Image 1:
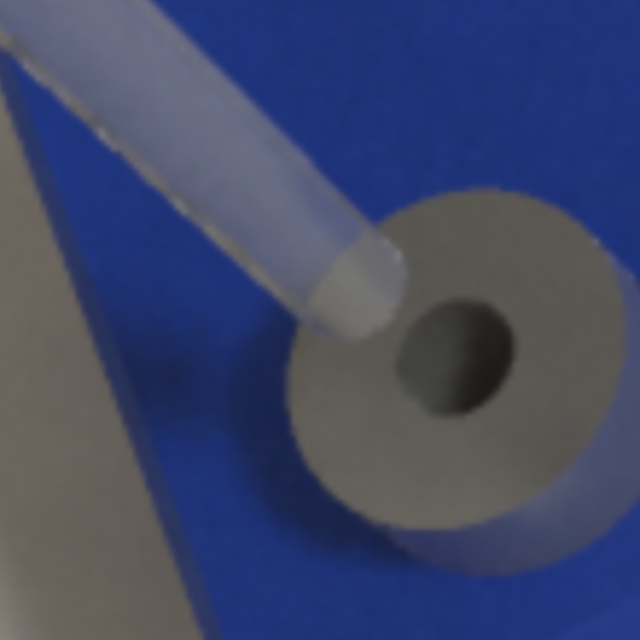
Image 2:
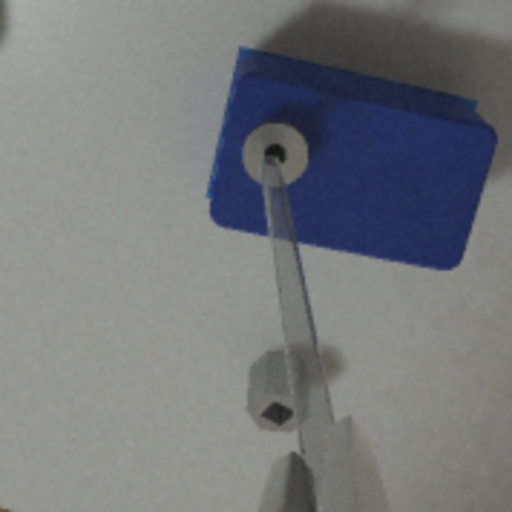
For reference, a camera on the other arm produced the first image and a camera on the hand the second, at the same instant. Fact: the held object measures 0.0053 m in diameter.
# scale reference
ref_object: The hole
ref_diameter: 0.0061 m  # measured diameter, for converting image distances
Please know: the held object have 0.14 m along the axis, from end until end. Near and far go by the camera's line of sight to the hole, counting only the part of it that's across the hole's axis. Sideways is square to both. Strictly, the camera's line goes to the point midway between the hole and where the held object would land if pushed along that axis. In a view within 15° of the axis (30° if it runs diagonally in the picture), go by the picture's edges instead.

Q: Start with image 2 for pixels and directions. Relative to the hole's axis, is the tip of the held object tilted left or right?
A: Left
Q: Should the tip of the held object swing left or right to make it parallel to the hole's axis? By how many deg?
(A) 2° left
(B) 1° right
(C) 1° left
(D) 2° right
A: D
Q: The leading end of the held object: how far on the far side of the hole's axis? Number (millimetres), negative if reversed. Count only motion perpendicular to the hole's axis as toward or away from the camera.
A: -1
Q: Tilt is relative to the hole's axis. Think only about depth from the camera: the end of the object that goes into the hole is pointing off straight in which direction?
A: Toward the camera
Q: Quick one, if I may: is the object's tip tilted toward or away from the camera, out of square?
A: Toward
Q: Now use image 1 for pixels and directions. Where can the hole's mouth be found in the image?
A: (455, 357)
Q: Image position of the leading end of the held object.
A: (351, 287)
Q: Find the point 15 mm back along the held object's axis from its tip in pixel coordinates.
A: (186, 128)
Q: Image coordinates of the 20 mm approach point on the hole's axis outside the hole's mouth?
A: (253, 179)
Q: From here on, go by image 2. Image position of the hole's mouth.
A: (275, 155)
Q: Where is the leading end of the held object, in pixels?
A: (270, 165)
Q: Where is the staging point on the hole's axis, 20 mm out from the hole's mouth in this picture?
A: (277, 176)
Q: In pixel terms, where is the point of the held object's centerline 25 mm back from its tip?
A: (276, 198)
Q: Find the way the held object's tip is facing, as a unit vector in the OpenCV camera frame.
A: [-0.11, -0.28, 0.95]
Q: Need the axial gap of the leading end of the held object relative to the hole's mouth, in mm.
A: 12
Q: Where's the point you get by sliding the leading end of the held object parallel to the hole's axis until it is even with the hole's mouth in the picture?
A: (269, 153)
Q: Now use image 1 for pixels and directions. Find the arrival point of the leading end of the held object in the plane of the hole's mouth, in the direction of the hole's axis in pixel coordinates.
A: (463, 384)
